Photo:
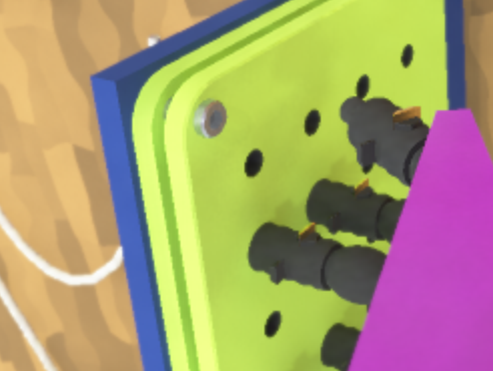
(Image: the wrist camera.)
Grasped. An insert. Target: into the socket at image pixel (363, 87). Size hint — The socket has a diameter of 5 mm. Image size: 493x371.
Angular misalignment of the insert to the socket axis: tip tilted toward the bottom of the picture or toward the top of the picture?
Up

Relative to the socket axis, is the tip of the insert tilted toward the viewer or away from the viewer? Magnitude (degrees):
23 deg away

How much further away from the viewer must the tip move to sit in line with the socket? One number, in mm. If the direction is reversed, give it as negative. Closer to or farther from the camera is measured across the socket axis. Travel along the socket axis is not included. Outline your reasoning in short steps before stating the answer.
Tip at (351, 109), socket at (363, 87)
Gap along the axis ≈ 21.7 mm
Pushed straight in, it lands at (236, 84)
Its miss has a component of 122.9 px toward the viewer
Scale that way ≈ 3.23 px/mm
Offset = 122.9 / 3.23 = 38.0 mm
So: 38.0

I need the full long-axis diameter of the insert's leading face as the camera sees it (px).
29

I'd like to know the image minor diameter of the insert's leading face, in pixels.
23

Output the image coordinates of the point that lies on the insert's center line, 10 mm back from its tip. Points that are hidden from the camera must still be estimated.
(386, 133)

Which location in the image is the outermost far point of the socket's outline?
(369, 88)

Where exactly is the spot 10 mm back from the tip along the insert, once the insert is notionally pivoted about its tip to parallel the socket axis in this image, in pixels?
(408, 121)
